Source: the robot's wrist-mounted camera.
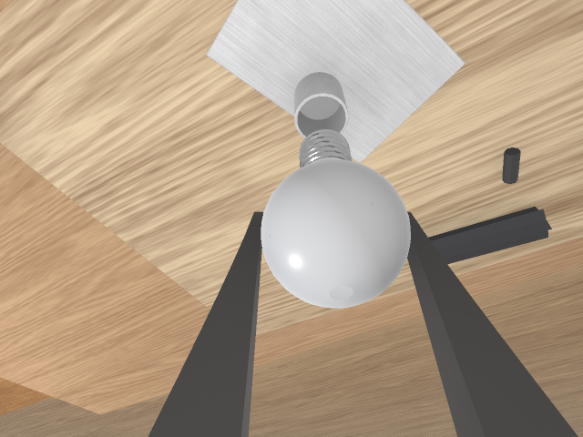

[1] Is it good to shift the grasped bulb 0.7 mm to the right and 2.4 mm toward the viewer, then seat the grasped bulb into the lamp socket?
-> Yes. It's already straight, so go ahead.

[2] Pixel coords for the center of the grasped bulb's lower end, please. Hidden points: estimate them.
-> [324, 150]

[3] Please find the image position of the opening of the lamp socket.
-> [321, 119]

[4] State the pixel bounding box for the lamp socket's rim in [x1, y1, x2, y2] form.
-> [297, 96, 345, 141]

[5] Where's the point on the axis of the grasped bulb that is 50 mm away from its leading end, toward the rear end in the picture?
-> [332, 217]

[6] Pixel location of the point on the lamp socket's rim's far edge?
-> [324, 140]

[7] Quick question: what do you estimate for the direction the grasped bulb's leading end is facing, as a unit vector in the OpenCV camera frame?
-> [0.00, -0.68, 0.73]

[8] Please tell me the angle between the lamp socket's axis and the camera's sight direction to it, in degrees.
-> 28 deg

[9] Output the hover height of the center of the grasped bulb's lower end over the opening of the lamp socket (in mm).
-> 28.2 mm

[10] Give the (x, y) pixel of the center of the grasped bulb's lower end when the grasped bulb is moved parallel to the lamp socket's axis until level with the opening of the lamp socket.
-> [320, 123]
